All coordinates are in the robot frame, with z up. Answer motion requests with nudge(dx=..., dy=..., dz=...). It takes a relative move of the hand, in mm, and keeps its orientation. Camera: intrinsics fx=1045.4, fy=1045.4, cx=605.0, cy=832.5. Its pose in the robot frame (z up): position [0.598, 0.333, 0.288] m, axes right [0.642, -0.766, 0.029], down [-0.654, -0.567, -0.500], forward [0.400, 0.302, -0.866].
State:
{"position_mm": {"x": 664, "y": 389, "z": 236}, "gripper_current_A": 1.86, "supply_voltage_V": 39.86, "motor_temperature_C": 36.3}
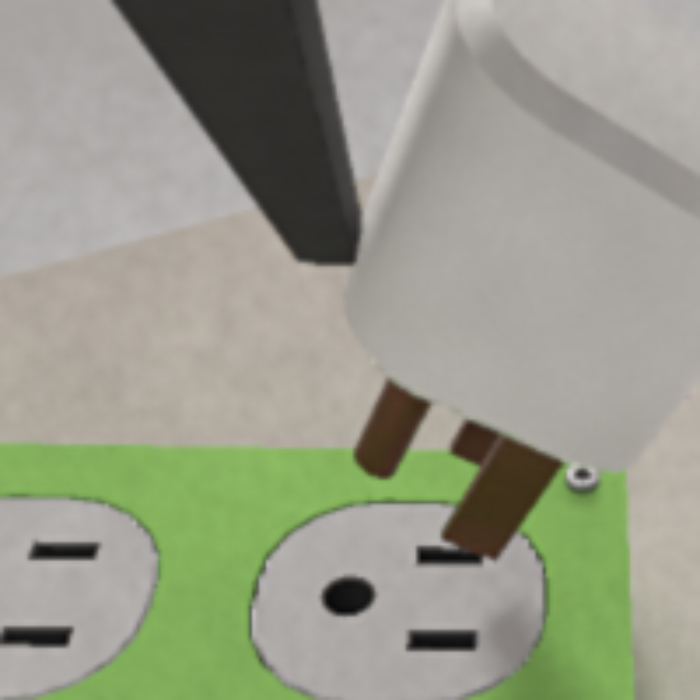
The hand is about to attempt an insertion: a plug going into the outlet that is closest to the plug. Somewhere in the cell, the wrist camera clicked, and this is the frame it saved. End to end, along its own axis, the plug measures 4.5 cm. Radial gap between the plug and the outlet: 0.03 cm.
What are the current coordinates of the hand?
{"x": 664, "y": 389, "z": 236}
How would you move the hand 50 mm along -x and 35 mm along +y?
nudge(dx=-50, dy=35, dz=0)
